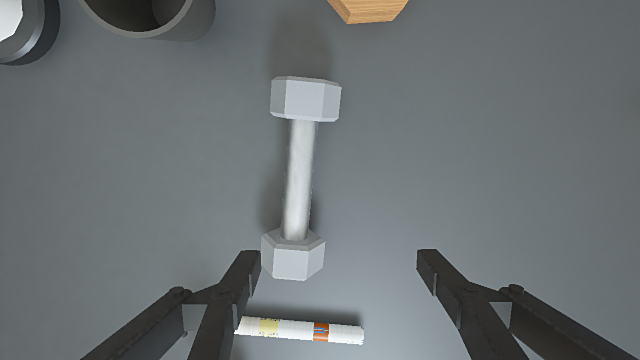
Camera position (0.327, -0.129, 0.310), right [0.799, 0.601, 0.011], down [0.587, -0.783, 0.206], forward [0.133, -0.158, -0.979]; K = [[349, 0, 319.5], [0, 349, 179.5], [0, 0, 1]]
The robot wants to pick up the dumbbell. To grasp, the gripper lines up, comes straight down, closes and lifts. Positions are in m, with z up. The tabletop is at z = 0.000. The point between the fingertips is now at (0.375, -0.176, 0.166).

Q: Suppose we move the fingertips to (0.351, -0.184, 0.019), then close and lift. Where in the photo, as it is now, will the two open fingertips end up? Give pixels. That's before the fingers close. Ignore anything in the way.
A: (259, 177) and (340, 176)

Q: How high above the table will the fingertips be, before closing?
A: 0.019 m

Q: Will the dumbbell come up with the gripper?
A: Yes.

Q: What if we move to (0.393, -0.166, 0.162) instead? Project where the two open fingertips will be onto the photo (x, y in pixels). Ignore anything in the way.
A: (306, 263) and (457, 262)

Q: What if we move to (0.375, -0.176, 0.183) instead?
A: (254, 279) and (428, 277)

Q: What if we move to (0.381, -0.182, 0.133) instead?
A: (272, 248) and (400, 247)

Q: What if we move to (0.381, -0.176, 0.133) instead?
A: (278, 239) and (407, 239)

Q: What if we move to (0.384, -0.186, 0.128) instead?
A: (274, 252) and (398, 252)

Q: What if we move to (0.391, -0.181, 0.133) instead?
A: (289, 257) and (415, 256)
